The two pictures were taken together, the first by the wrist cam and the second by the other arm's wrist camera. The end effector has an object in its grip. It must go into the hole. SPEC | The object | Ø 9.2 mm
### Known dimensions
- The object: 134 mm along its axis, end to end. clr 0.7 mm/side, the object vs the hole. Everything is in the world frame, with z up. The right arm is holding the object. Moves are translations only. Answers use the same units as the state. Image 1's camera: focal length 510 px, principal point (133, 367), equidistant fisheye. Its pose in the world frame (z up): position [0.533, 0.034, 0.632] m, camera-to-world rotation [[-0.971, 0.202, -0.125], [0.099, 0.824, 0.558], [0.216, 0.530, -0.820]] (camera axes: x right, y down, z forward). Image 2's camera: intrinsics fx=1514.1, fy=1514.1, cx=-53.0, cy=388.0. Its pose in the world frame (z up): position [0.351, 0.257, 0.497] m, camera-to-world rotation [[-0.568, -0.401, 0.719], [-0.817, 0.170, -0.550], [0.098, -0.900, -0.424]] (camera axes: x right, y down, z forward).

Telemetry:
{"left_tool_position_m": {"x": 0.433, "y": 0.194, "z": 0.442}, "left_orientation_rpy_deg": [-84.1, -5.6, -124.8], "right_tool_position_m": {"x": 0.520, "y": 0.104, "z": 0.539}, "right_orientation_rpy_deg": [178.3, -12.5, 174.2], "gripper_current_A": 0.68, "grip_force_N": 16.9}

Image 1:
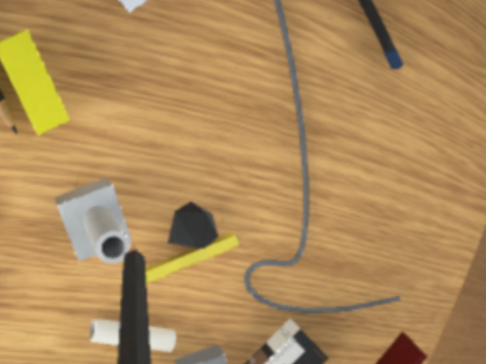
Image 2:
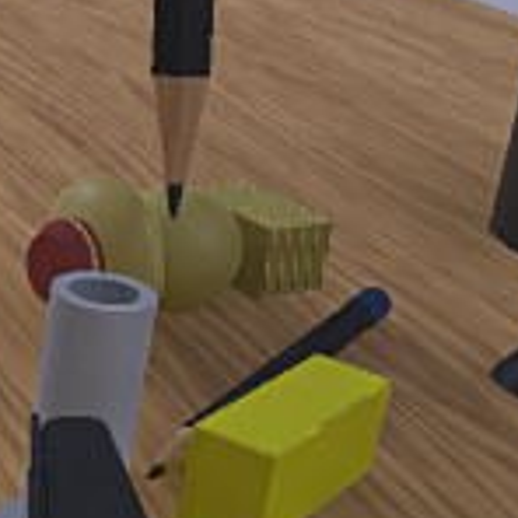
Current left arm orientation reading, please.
[-84.1, -5.6, -124.8]
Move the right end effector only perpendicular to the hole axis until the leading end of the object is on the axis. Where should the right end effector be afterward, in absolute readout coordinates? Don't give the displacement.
{"x": 0.527, "y": 0.108, "z": 0.539}
